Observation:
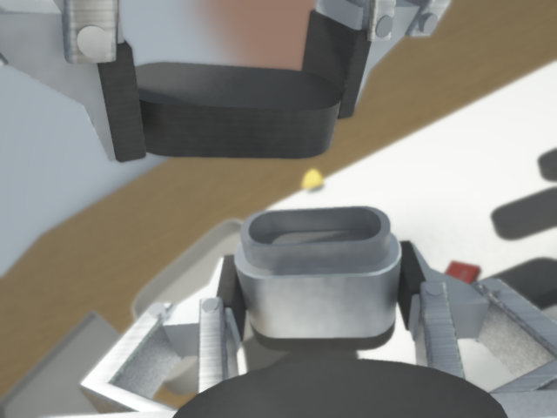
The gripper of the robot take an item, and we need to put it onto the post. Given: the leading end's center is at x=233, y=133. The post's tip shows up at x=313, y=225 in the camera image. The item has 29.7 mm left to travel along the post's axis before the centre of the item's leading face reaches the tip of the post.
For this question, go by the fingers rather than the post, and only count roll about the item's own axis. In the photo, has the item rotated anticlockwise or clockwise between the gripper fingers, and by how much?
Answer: It has rotated 23° clockwise between the fingers.
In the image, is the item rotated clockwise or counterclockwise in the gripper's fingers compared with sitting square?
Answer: clockwise
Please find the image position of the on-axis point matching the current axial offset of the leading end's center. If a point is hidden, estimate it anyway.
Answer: x=305, y=127
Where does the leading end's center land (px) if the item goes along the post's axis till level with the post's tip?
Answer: x=253, y=228
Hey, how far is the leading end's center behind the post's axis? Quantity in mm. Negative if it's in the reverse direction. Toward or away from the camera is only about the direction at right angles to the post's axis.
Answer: 2.5
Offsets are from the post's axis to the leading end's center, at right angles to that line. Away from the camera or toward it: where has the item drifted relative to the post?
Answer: Away from it
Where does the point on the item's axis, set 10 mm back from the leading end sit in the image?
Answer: x=235, y=93
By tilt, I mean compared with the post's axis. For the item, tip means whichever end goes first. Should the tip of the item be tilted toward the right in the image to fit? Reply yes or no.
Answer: yes
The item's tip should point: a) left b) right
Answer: b
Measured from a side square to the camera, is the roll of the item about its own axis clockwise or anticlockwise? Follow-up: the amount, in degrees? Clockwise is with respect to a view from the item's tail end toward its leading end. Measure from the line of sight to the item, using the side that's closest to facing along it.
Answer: Anticlockwise, 4 deg
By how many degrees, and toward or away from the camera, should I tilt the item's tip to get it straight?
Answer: 6 degrees, toward the camera.
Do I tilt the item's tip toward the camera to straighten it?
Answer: Yes.
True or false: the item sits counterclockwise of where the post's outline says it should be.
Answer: True.
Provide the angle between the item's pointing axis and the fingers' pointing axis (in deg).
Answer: 0 deg
